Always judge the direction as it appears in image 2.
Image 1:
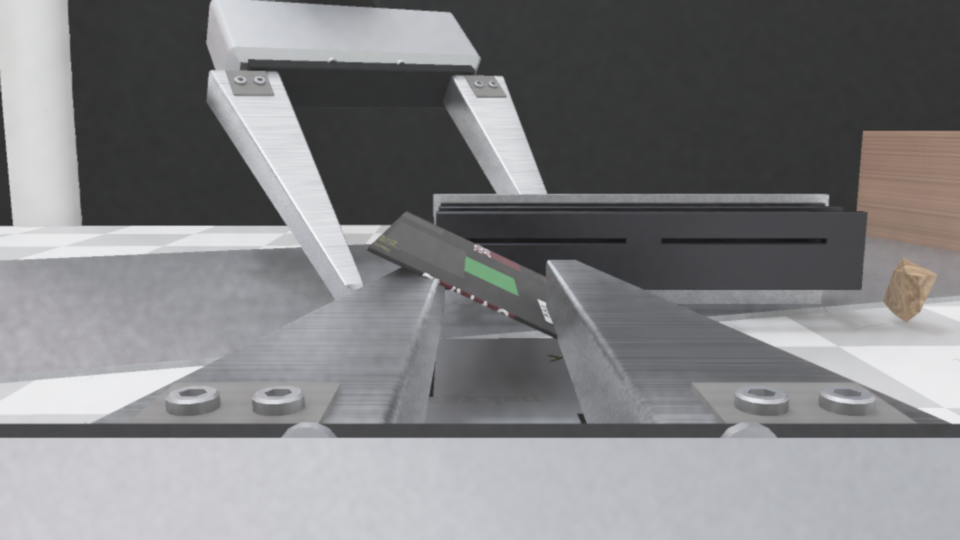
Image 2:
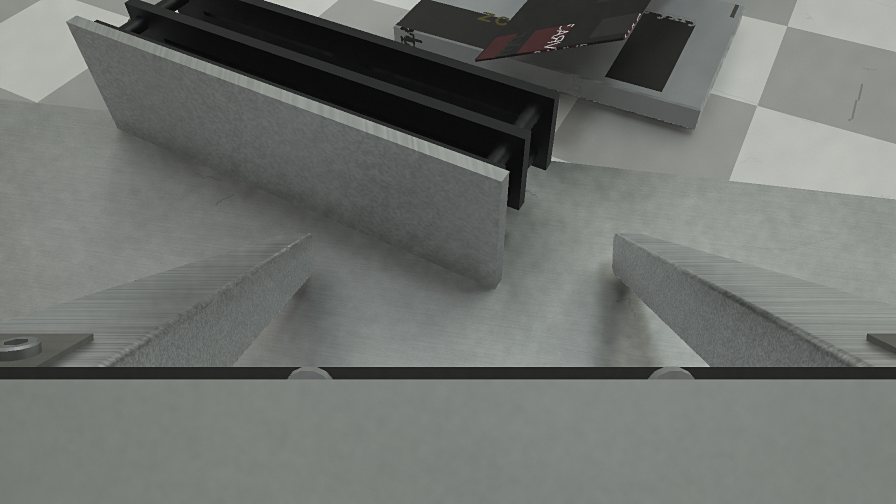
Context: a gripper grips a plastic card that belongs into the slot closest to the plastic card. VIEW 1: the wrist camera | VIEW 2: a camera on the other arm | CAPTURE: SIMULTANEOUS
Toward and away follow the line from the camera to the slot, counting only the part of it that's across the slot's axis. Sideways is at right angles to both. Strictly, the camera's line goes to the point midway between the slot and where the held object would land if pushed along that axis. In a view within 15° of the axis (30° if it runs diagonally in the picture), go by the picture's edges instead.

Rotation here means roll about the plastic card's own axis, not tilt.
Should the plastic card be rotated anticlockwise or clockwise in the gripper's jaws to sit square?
Clockwise
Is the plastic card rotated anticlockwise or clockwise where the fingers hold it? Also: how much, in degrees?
Anticlockwise, 25.4 degrees
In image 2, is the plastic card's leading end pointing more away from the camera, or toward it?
Toward
